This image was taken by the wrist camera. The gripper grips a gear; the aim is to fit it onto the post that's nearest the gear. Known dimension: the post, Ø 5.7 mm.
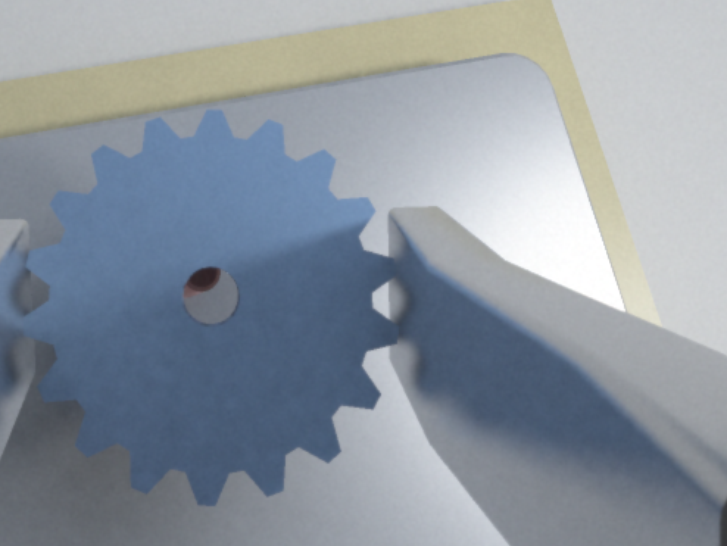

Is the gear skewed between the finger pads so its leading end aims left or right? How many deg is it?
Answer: 0°
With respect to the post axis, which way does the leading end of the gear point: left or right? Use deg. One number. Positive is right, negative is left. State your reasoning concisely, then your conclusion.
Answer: Leading end at (210, 295)
10 mm back along its center line: (210, 297)
If it were straight, that would be at (220, 291)
The difference has a component of 9.7 px left
At about 8.13 px/mm, that's 9.7 / 8.13 = 1.2 mm
Its tail end leans asin(1.2 / 10) = 7° that way, so its leading end points right
Answer: 7
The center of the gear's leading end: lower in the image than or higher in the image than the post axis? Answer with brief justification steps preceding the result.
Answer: Leading end at (210, 295), post at (201, 270)
Gap along the axis ≈ 8.4 mm
Pushed straight on, it lands at (203, 297)
Its miss has a component of 26.6 px down in the image
Scale that way ≈ 7.3 px/mm
Offset = 26.6 / 7.3 = 3.6 mm
Answer: Lower
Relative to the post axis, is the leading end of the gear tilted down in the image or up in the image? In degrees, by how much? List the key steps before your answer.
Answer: Leading end at (210, 295)
10 mm back along its center line: (210, 297)
If it were straight, that would be at (220, 291)
The difference has a component of 5.4 px down in the image
At about 8.55 px/mm, that's 5.4 / 8.55 = 0.6 mm
Its tail end leans asin(0.6 / 10) = 3° that way, so its leading end points up in the image
Answer: Up, 3°
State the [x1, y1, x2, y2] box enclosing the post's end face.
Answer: [185, 254, 217, 287]
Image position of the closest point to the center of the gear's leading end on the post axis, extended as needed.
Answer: (208, 266)
